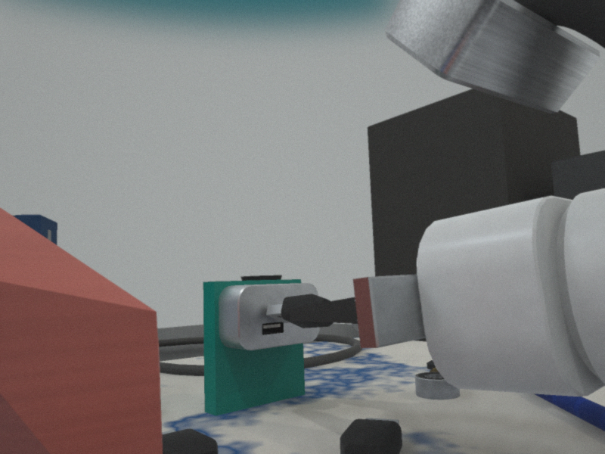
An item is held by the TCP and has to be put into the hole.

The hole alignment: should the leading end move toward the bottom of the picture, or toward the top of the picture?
Down

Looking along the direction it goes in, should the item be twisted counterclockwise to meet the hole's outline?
Yes.

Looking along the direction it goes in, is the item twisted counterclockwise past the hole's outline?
No.

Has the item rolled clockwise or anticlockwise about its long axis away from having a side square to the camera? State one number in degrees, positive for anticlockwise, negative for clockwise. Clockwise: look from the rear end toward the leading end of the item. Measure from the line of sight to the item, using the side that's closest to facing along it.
-23

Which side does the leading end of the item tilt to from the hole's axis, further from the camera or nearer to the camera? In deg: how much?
4° nearer

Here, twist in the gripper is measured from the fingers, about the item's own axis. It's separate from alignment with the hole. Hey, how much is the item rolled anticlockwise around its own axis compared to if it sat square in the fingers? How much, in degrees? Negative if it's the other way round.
-23
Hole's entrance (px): x=273, y=328
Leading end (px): x=276, y=314
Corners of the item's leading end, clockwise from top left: x=267, y=305, x=286, y=314, x=284, y=323, x=265, y=314
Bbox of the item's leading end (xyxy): [265, 305, 286, 323]
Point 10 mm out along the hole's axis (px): x=287, y=329
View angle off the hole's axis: 38°
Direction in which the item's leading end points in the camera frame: [-0.72, 0.19, 0.67]
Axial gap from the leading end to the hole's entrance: 2.1 mm
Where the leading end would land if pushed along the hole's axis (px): x=273, y=314
